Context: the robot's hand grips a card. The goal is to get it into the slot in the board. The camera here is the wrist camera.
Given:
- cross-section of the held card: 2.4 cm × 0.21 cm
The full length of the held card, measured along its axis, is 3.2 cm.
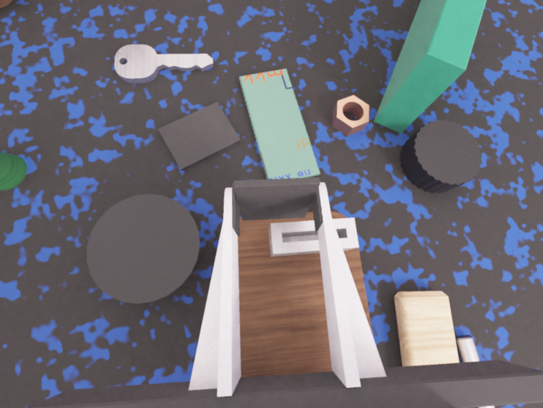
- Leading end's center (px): [273, 216]
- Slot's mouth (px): [314, 235]
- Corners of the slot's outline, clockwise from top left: [281, 232], [346, 228], [347, 237], [282, 242]
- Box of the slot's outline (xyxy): [281, 228, 347, 242]
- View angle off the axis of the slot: 15°
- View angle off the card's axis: 18°
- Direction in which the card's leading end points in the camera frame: [-0.03, 0.34, 0.94]
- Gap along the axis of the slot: 0.6 mm
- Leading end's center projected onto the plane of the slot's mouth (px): [273, 217]
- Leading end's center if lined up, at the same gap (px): [315, 235]
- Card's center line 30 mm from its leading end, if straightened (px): [281, 193]
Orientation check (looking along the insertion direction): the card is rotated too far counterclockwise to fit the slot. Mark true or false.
False
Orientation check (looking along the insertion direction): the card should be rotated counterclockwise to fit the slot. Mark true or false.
True
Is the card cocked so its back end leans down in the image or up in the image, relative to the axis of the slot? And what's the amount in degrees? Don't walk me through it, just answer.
Up, 5°
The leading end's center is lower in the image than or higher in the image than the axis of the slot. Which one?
Higher
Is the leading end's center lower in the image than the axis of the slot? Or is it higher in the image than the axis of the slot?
Higher
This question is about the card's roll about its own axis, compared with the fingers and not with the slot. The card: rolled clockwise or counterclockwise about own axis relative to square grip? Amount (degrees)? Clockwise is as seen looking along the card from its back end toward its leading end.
0°
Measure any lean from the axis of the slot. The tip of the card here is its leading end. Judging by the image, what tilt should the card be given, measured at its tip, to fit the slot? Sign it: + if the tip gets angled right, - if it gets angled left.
-3°
